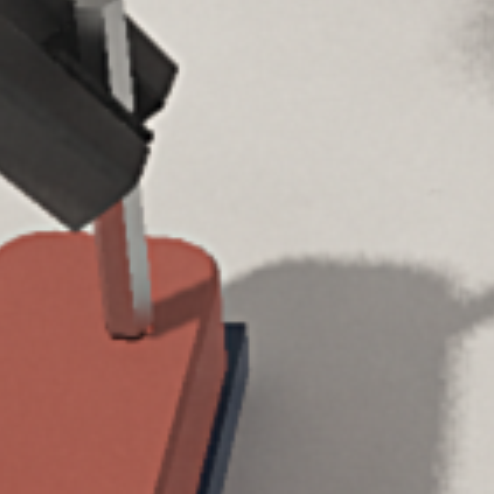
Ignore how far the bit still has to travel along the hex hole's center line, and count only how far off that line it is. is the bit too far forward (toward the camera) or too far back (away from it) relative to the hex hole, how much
too far forward, 1.1 mm
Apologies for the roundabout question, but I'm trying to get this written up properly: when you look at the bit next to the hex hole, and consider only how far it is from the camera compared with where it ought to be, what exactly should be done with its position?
Move it farther from the camera
